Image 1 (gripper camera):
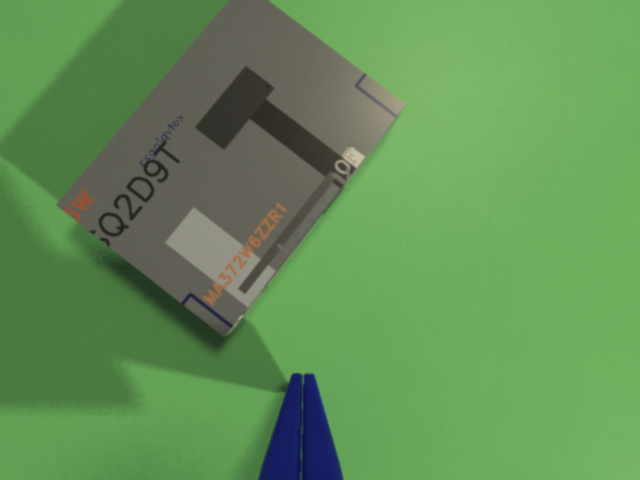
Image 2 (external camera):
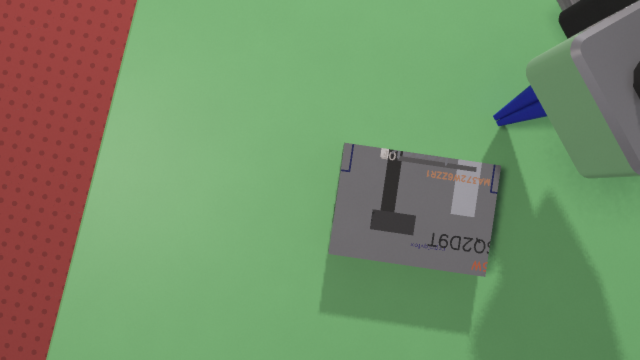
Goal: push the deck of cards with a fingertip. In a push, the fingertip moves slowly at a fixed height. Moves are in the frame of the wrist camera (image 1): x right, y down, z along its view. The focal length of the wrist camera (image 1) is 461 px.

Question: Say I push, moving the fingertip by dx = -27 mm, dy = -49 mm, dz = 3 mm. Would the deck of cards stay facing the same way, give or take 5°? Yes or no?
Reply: No

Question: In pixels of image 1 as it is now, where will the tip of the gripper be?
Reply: (215, 230)

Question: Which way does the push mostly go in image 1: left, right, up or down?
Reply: up

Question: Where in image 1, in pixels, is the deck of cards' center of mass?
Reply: (238, 161)

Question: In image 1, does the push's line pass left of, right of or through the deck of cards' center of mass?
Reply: Left of it
